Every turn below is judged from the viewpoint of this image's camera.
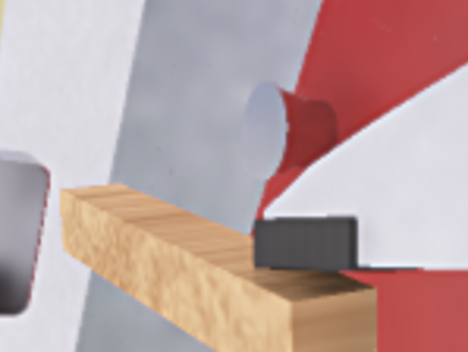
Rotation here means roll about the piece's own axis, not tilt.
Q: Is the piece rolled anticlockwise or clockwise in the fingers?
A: Anticlockwise
